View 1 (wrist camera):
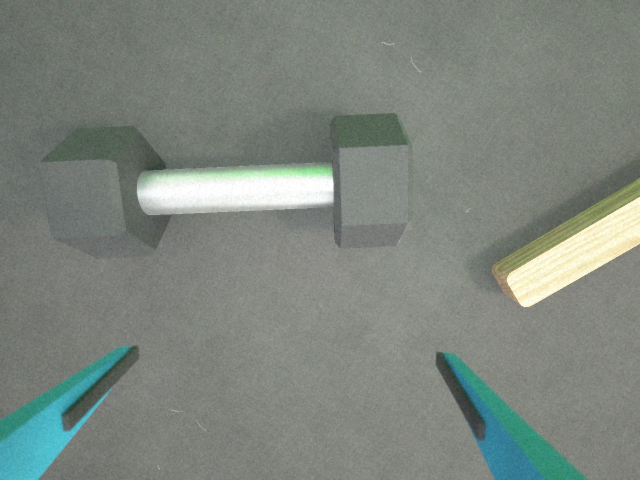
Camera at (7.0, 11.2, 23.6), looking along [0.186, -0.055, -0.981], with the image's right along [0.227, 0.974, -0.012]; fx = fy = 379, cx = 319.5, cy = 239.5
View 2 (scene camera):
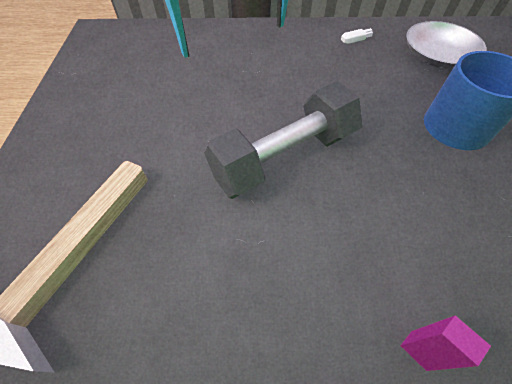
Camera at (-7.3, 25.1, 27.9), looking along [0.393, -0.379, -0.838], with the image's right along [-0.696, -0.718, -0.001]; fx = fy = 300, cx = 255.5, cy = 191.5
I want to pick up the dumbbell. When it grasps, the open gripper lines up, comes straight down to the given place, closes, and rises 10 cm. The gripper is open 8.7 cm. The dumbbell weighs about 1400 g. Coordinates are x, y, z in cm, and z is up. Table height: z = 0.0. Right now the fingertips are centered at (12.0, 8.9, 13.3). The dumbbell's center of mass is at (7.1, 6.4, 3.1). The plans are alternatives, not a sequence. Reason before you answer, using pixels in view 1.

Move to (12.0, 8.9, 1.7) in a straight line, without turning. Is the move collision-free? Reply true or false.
Path of the gripper's tip: (287, 354) to (306, 258)
Height above the table: 13.3 cm to 1.7 cm
Nothing is in the way.
Answer: true

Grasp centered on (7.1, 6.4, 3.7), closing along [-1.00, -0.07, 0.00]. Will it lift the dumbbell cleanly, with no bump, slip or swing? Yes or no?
Open fingertips: (207, 104) and (262, 265)
Their height above the table: 3.7 cm
Way in: clear.
The fingers overlap it by 0.5 cm from their tips.
They meet a corner or a slope.
That's too steep for friction to hold.
Answer: No
